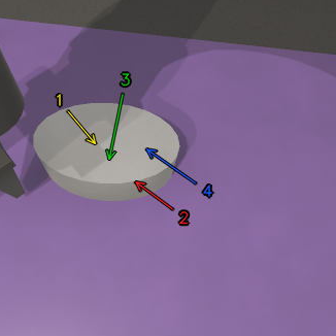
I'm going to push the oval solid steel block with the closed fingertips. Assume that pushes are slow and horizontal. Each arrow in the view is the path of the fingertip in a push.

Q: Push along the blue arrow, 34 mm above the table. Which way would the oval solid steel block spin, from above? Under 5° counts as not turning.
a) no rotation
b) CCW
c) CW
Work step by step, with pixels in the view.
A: The push goes from (195, 183) to (147, 149).
In the view, it goes mostly left.
The center of mass is at (107, 152). Projected to the push's height, it's at (106, 144).
The push's line passes above the center of mass.
Pushing left, above the center of mass, turns it counterclockwise.
Answer: b
